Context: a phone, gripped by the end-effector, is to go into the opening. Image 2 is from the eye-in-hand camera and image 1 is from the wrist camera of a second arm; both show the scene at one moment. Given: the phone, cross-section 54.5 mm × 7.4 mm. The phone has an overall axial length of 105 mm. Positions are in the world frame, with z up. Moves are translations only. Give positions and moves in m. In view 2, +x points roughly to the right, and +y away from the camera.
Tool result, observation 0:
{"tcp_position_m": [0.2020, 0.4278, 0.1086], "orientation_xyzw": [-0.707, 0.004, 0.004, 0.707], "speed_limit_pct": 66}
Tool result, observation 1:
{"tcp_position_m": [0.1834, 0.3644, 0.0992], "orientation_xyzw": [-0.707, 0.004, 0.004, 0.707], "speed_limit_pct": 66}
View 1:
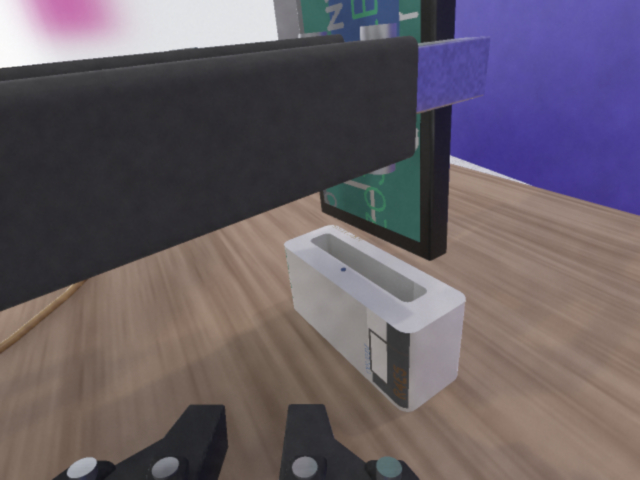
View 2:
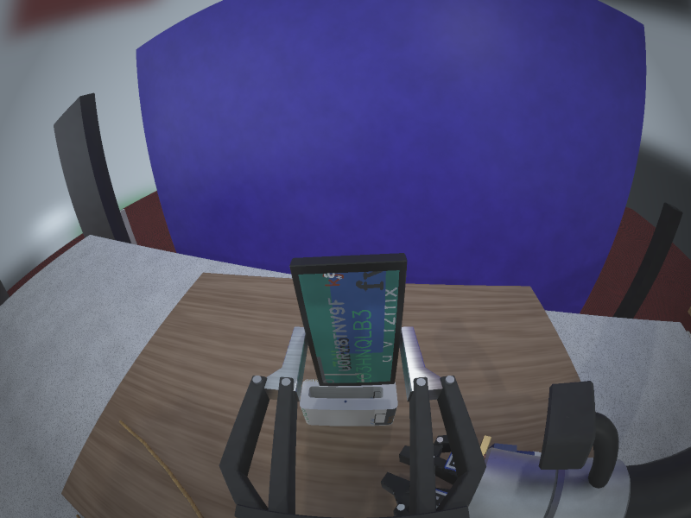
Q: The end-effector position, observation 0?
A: [0.2020, 0.4278, 0.1086]
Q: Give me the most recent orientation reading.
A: [-0.707, 0.004, 0.004, 0.707]
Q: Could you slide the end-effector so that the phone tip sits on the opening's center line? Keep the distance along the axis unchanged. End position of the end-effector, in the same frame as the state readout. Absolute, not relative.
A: [0.1750, 0.3644, 0.0992]
